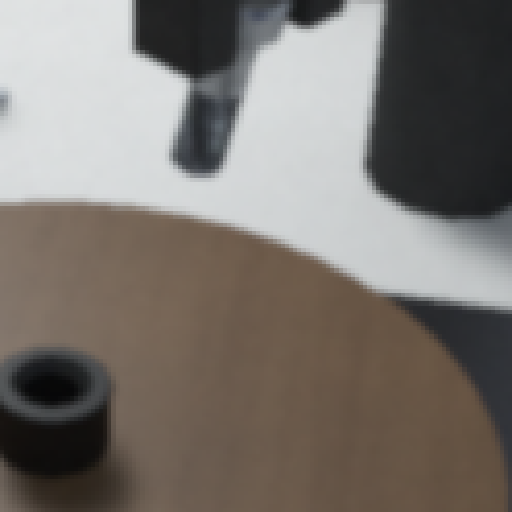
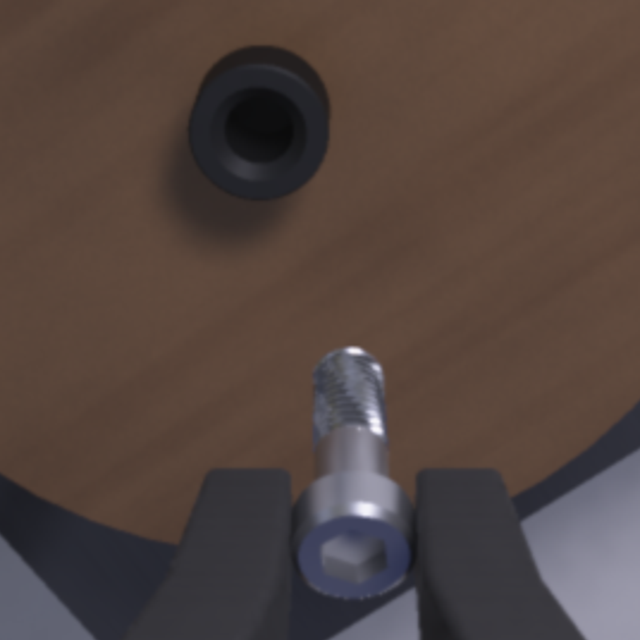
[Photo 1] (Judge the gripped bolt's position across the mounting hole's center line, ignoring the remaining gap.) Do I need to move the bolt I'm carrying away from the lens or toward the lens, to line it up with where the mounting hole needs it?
I need to move it away from the lens.
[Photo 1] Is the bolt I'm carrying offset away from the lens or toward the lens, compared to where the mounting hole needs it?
It's offset toward the lens.
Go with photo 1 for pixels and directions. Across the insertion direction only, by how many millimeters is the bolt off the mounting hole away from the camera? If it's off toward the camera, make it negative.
-2.4 mm
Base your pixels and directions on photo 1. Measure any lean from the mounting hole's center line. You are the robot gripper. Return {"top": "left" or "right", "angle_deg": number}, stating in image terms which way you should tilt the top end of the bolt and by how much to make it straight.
{"top": "left", "angle_deg": 9}
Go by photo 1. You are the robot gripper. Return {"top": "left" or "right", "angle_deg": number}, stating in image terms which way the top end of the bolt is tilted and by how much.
{"top": "right", "angle_deg": 9}
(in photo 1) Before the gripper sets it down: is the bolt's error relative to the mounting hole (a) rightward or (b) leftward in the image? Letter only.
a
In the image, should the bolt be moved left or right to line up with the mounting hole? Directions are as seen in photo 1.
Left
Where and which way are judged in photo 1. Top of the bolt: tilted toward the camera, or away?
Toward
